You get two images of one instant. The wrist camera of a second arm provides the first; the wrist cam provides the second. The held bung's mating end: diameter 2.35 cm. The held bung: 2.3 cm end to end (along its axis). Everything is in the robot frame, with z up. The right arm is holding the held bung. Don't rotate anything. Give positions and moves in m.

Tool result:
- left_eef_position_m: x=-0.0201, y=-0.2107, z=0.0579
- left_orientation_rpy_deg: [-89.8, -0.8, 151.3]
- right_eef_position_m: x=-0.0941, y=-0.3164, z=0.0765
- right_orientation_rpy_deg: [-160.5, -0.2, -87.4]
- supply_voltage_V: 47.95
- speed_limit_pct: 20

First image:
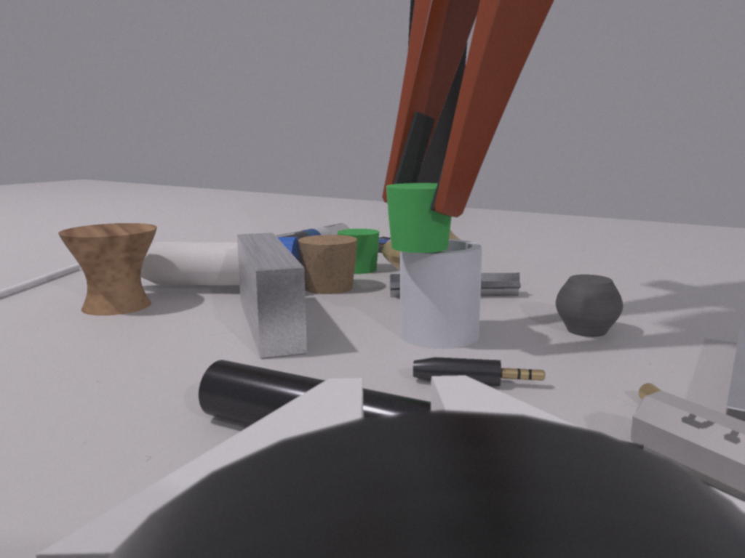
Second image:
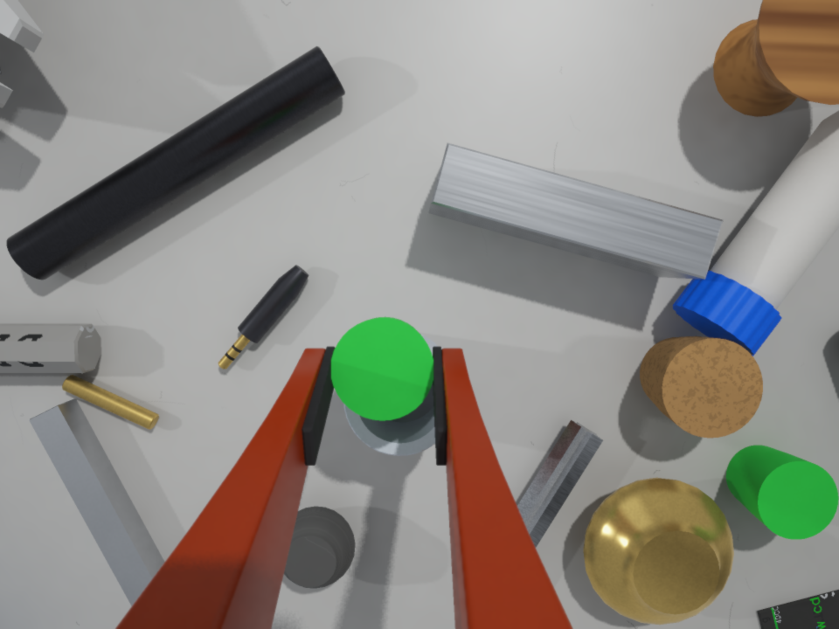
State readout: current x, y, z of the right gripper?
x=-0.0941, y=-0.3164, z=0.0765

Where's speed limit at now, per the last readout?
20%

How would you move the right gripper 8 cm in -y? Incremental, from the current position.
x=0.0000, y=-0.0800, z=0.0000
